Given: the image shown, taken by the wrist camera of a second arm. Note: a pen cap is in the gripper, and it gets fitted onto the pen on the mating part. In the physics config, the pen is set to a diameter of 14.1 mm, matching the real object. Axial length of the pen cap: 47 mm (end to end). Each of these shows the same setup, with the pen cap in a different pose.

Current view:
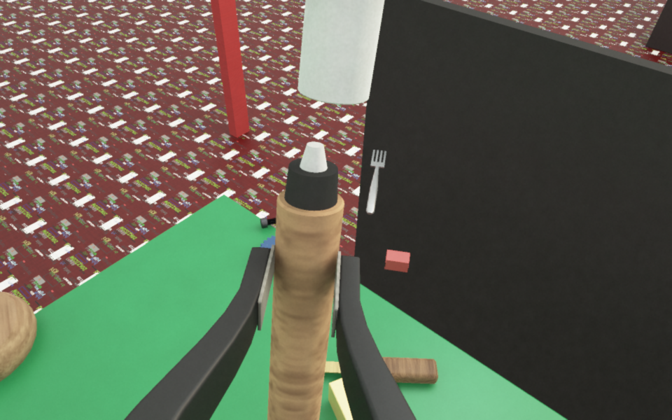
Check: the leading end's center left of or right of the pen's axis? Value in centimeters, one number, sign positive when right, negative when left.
+0.34

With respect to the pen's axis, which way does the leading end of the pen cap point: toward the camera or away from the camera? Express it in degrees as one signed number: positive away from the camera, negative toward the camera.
+2

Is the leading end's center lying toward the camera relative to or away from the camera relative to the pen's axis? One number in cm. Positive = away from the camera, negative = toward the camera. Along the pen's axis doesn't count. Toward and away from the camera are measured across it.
+0.39

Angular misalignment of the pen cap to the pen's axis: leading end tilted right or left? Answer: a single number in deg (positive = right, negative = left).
-2

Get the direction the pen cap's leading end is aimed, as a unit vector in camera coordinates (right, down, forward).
[-0.13, 0.87, 0.49]

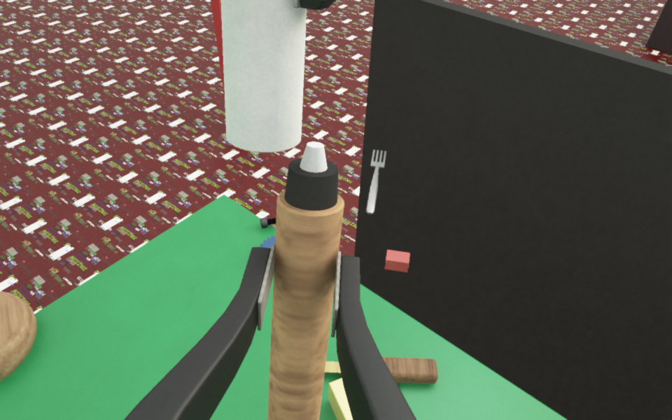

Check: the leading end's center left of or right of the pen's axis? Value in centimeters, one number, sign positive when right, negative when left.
-1.25

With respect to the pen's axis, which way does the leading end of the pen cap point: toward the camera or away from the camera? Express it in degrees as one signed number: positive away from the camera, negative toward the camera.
+3

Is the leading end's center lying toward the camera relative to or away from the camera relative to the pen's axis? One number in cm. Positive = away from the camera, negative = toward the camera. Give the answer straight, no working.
-0.40

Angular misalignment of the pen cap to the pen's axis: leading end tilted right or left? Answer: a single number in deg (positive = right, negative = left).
+1

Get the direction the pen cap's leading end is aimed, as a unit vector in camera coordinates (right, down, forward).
[-0.08, 0.86, 0.50]
